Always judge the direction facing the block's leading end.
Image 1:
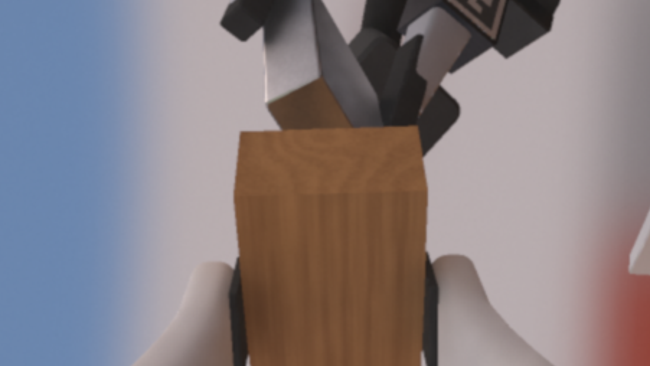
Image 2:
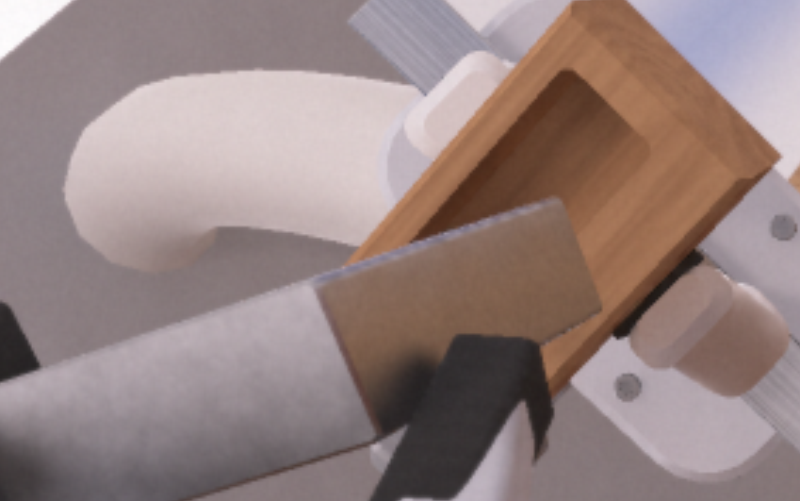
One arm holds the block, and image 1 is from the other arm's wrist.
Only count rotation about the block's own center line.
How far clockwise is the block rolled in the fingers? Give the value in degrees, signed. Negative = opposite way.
21
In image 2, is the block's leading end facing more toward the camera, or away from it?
Away
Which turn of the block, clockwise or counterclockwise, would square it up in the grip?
Counterclockwise
